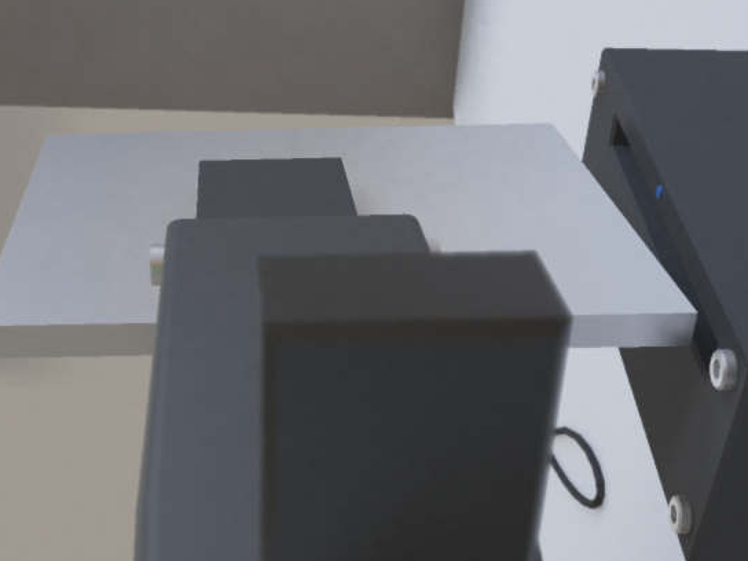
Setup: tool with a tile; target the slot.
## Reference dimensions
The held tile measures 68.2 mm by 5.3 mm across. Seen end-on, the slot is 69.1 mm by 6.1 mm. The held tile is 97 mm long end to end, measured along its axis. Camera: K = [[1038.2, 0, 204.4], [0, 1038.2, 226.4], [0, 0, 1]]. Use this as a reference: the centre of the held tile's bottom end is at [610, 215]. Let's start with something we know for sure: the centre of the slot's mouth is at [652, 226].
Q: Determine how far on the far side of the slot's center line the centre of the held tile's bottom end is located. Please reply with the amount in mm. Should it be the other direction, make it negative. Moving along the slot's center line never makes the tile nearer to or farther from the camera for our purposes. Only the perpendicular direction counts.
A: -1

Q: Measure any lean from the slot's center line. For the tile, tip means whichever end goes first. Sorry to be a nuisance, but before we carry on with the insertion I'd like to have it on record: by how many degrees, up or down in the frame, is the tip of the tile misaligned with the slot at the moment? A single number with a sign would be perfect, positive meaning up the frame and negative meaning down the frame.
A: +4°

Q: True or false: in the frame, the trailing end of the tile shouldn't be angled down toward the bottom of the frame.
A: True

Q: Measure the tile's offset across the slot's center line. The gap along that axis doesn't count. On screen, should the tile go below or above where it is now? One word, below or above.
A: below

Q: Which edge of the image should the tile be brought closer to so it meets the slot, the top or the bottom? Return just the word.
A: bottom

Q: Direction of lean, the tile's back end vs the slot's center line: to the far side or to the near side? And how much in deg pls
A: near side, 6°

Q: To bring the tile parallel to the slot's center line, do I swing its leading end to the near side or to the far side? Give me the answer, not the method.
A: near side

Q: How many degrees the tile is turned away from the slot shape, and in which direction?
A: 5° counterclockwise
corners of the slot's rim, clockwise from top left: [614, 116], [715, 344], [705, 379], [609, 145]
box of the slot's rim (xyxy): [609, 116, 715, 379]
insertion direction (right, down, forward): [0.99, 0.04, -0.13]
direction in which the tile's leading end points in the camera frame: [1.00, -0.02, -0.03]

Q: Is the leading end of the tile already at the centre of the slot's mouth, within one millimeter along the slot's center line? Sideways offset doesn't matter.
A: no
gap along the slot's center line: 7 mm
